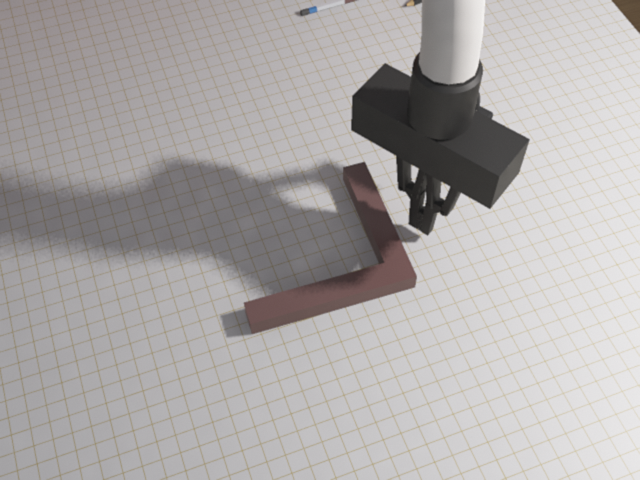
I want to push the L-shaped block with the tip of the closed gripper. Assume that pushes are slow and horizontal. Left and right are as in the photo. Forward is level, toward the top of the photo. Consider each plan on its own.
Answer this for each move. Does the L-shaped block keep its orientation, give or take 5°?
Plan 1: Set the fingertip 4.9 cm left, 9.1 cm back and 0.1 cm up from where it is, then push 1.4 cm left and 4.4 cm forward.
Yes.
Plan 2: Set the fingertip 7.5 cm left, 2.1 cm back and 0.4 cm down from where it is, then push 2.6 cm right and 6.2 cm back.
Yes.
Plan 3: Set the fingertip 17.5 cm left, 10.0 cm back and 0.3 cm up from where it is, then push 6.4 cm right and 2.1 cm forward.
No.
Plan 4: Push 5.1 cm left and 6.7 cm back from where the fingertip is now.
No.
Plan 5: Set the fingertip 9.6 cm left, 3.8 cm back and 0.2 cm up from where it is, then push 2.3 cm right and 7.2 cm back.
No.
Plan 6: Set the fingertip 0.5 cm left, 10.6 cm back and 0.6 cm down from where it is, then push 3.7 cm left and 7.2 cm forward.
No.
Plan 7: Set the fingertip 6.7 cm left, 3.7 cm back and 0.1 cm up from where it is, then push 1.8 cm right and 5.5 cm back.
Yes.
